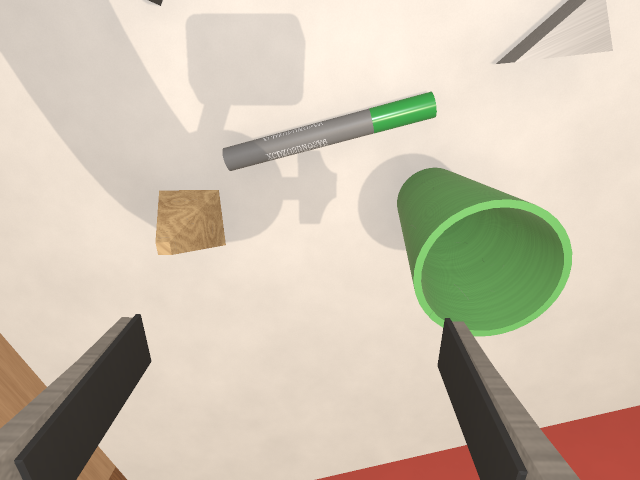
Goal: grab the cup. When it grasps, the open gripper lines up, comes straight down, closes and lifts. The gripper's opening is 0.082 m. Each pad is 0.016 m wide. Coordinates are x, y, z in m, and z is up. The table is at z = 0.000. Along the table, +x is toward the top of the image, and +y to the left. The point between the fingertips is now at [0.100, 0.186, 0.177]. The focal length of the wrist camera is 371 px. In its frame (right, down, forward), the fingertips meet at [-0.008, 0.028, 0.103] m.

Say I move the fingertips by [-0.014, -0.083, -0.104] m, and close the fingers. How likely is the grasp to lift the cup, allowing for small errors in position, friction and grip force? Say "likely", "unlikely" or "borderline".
likely

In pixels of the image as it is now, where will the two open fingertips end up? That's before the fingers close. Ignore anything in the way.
[387, 240] and [539, 242]

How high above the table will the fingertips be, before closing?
0.074 m

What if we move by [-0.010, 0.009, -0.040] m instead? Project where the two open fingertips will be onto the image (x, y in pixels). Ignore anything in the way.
[176, 293] and [386, 296]

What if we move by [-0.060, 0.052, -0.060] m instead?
[120, 357] and [285, 359]

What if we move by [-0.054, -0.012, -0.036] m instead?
[235, 388] and [428, 392]
